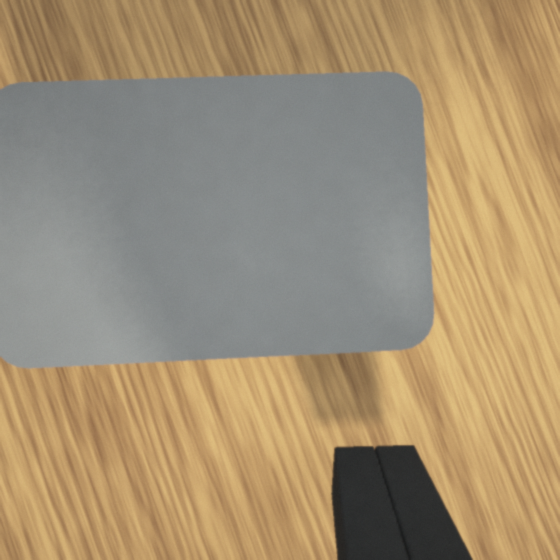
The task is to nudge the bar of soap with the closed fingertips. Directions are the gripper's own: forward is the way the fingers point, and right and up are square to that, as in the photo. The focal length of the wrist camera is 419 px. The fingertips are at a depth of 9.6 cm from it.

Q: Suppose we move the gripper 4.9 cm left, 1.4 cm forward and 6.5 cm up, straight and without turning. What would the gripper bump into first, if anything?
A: The bar of soap
